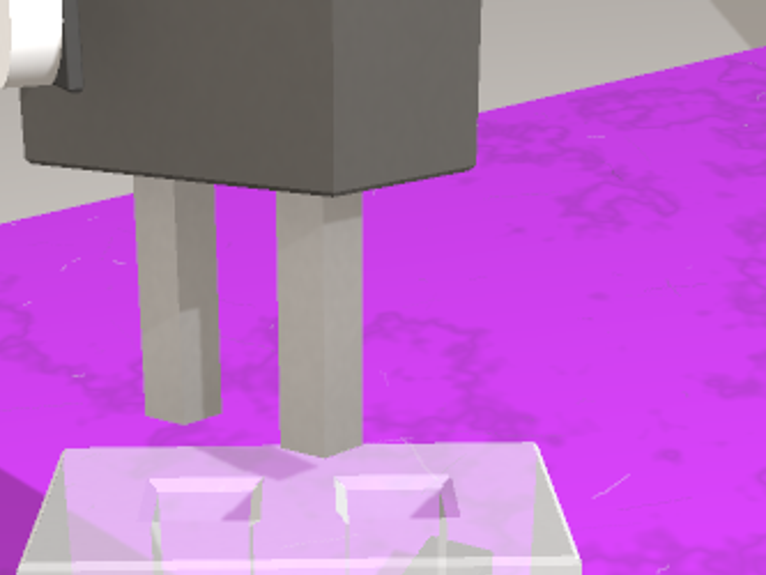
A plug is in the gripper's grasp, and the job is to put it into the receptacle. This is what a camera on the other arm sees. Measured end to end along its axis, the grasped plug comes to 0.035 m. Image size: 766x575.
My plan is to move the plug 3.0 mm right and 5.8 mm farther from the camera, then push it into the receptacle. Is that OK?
Not yet. That move goes the wrong way. Tilt the plug's back end 3° closer to the camera, pivoting on its tip. Roll it 41° counterclockwise, as seen from its back end. Move the plug 3.0 mm right and 5.8 mm closer to the camera. Then slide it straight in.
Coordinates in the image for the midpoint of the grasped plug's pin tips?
[250, 430]
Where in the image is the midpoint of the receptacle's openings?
[298, 497]
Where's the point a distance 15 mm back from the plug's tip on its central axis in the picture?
[243, 189]
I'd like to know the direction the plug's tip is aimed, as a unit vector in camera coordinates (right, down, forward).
[0.02, 0.91, 0.42]
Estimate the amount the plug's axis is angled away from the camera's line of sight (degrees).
74
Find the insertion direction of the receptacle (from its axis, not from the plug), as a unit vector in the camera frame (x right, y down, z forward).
[0.02, 0.89, 0.46]
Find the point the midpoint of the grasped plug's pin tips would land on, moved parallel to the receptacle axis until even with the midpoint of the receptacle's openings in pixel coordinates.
[251, 465]
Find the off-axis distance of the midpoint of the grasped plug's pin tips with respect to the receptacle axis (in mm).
6.6
